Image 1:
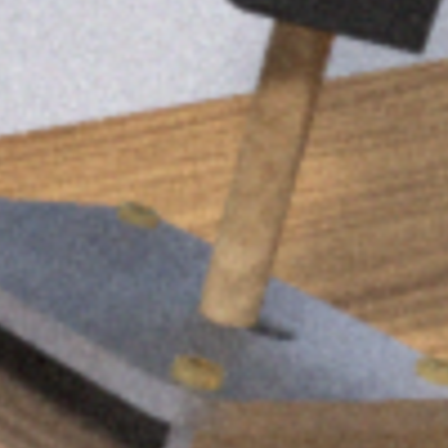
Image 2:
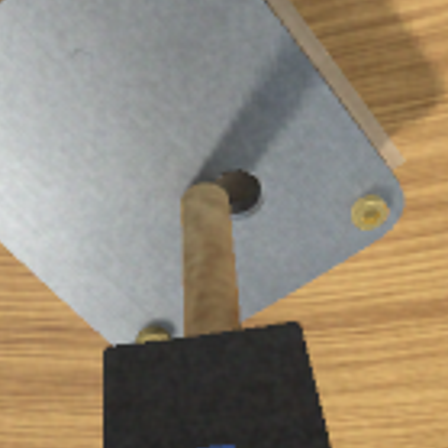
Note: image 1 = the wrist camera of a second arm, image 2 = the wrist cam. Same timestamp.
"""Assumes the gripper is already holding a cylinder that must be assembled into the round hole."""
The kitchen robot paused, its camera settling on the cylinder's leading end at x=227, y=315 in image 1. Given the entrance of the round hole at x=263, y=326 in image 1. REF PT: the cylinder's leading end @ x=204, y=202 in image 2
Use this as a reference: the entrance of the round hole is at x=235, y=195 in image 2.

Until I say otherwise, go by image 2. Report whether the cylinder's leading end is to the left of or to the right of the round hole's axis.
left

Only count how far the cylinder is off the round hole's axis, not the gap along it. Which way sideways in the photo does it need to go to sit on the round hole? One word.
right

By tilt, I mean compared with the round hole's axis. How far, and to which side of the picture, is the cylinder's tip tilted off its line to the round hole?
3° to the right

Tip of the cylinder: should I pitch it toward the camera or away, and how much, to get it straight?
Away, 3°

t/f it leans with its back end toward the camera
false
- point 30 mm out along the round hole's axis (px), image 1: x=353, y=39
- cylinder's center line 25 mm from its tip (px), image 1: x=291, y=77
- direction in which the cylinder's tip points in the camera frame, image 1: [-0.21, 0.86, 0.46]
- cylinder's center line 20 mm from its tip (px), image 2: x=211, y=314
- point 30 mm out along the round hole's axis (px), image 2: x=270, y=361
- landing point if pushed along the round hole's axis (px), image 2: x=204, y=200
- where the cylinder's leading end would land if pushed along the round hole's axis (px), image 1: x=226, y=318
